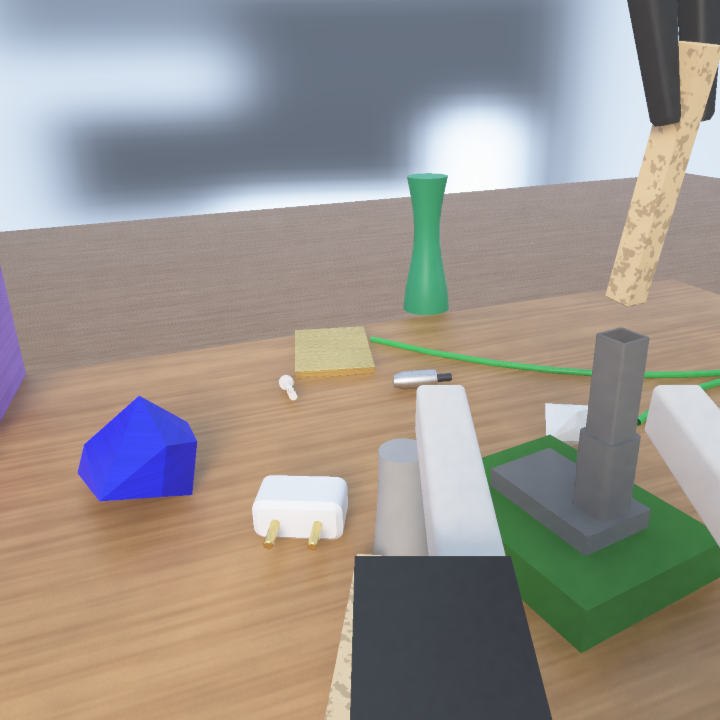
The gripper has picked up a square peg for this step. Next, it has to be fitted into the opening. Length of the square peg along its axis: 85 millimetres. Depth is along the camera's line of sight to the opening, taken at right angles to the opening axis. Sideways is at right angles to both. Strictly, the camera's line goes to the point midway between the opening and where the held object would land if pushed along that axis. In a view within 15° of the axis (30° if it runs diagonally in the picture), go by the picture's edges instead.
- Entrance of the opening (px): [622, 335]
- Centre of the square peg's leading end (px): [625, 300]
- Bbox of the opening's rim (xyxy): [600, 328, 645, 343]
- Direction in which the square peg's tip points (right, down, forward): [-0.09, 0.88, 0.47]
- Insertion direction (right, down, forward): [0.02, 0.92, 0.39]
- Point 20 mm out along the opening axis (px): [629, 283]
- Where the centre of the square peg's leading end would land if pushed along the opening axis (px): [620, 333]
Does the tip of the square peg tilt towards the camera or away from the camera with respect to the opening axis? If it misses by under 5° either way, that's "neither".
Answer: neither
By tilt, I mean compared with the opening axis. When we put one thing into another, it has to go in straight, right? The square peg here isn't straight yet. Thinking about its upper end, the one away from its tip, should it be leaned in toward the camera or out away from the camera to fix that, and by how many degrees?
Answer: Out away from the camera, 3 degrees.
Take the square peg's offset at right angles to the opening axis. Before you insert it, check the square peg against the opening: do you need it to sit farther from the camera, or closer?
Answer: Closer
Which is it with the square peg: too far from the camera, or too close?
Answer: Too far from the camera, 2.7 mm.
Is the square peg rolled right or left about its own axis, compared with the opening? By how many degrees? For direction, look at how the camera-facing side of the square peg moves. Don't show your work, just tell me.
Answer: 2° right
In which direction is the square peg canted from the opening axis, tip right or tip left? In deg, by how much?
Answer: 8° left
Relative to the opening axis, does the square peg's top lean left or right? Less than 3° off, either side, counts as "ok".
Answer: Right
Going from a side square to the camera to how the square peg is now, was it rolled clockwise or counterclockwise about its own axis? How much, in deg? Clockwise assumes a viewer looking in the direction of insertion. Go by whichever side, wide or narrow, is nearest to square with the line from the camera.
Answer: 34° clockwise
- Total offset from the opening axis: 2.8 mm
